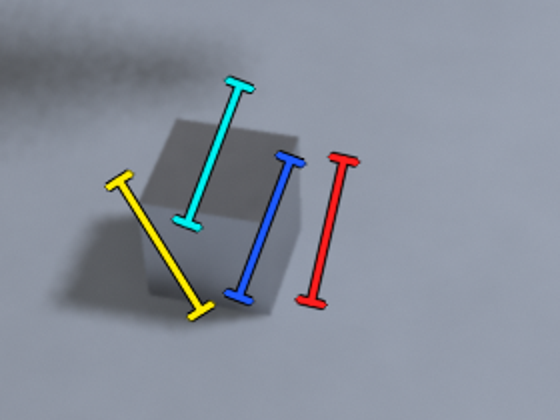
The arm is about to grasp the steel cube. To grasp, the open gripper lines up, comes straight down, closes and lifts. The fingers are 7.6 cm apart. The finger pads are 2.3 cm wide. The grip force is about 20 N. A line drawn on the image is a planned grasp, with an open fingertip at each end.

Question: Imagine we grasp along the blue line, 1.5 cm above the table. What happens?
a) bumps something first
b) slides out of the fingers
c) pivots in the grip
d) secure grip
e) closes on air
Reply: d
